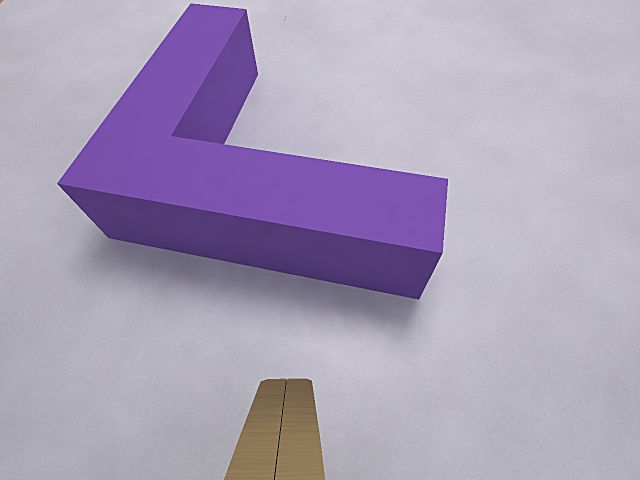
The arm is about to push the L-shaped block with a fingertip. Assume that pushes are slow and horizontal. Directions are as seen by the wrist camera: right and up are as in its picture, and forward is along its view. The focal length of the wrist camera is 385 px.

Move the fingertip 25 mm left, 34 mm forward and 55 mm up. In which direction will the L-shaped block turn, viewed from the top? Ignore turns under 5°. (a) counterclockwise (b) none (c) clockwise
b

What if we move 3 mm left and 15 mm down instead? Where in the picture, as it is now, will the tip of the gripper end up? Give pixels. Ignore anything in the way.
(277, 451)
